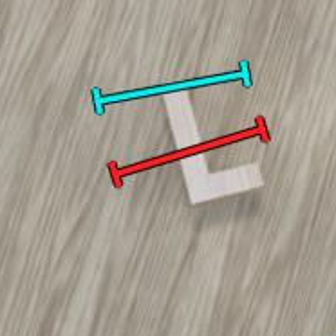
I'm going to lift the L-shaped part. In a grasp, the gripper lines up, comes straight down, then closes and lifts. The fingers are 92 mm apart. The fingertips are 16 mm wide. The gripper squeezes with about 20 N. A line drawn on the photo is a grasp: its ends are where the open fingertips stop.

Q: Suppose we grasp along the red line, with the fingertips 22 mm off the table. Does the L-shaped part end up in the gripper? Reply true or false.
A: true
